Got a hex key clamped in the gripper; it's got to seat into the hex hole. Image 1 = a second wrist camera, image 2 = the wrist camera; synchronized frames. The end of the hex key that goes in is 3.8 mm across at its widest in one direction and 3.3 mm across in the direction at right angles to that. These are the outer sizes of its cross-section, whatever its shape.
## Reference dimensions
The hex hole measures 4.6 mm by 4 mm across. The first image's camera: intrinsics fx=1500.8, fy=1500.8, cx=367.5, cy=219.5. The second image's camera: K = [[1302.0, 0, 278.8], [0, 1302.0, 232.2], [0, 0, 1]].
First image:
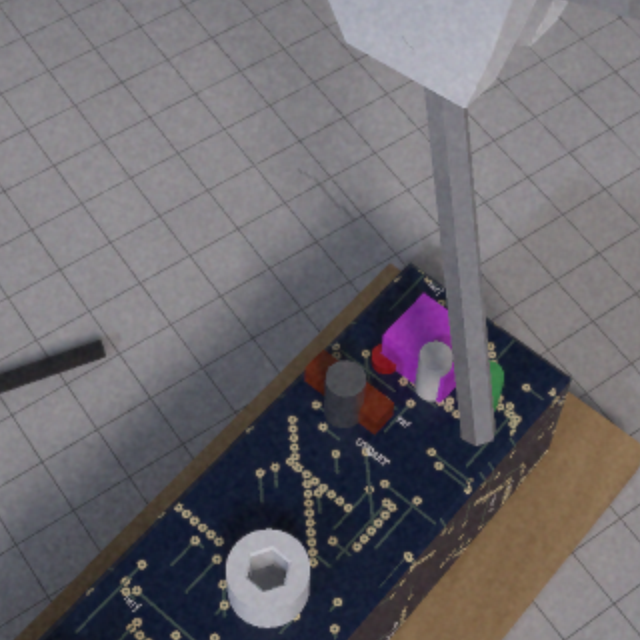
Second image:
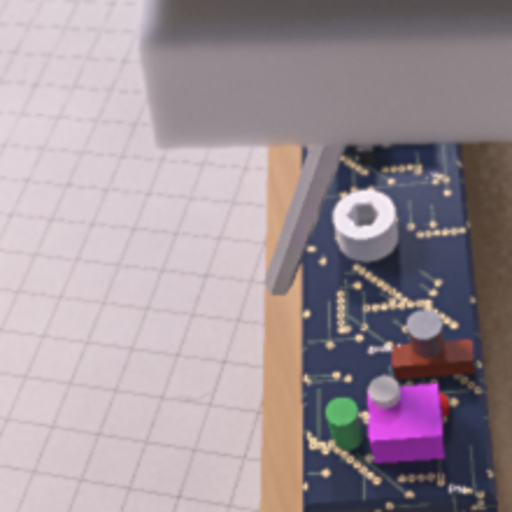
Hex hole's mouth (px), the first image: (268,569)
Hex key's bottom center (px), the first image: (478,434)
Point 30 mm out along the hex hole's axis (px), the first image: (265,446)
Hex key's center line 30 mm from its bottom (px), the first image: (456,201)
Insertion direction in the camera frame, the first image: [-0.05, 0.56, 0.83]
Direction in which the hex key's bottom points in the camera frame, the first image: [0.11, 0.79, 0.60]
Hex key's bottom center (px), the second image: (277,284)
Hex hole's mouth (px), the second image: (363,214)
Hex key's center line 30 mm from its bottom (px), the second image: (322,160)
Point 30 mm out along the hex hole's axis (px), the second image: (336,67)
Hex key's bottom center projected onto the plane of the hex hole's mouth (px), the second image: (293,341)
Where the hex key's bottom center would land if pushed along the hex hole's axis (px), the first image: (465,487)

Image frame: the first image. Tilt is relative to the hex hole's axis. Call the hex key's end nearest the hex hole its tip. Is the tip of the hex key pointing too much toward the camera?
Yes

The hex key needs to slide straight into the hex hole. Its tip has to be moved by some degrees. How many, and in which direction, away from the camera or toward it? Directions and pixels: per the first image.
18 degrees, away from the camera.

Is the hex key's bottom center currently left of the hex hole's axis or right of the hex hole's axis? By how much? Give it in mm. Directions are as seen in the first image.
Right, 20.2 mm

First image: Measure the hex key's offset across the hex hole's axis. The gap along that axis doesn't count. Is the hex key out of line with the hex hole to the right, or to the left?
right

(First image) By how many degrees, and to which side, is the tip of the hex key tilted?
11° to the right

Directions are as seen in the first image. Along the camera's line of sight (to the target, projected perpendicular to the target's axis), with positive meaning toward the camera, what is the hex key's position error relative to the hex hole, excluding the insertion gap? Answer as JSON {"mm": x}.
{"mm": -12.1}

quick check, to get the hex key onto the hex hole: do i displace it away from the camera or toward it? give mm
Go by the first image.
toward the camera, 12.1 mm

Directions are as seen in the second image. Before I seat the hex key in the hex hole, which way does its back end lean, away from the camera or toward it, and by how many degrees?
Toward the camera, by 12 degrees.

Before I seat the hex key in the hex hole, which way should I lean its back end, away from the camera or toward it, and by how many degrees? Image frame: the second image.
Away from the camera, by 12 degrees.
